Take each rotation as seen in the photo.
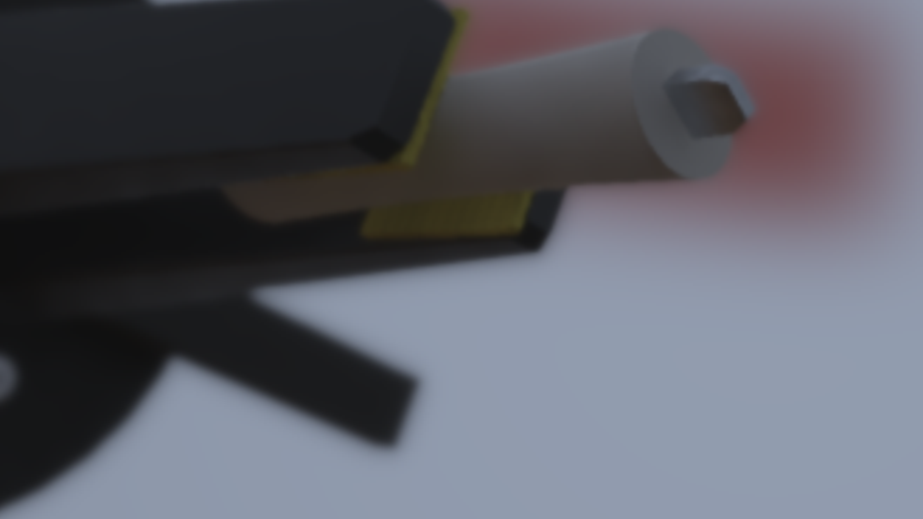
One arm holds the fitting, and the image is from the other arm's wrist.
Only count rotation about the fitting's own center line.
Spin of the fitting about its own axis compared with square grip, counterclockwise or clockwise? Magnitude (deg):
25° clockwise
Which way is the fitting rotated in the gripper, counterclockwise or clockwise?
clockwise
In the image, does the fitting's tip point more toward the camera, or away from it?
toward
